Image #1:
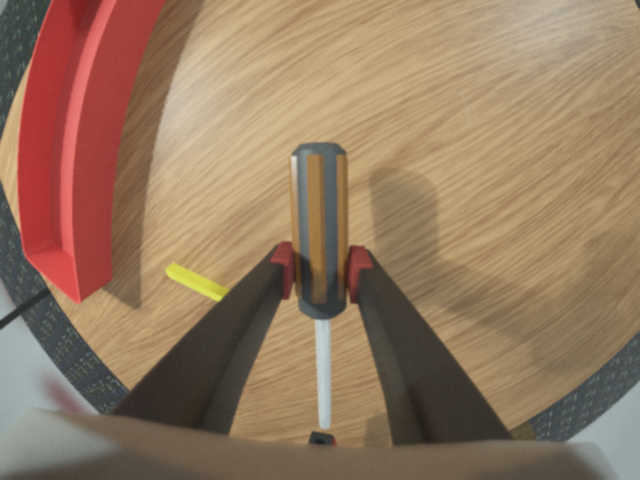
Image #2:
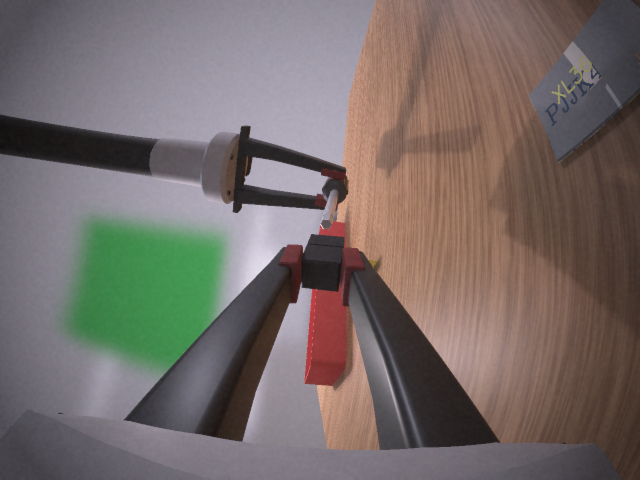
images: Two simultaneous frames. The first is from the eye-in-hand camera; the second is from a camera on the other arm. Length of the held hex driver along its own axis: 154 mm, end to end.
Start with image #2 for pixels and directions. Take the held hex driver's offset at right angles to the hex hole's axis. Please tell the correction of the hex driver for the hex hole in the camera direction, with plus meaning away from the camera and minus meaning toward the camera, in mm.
+1.1 mm
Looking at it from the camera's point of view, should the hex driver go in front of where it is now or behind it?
behind
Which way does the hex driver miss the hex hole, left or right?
left
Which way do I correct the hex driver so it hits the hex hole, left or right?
right
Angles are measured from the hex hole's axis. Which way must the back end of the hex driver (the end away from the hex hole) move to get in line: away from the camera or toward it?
Toward it
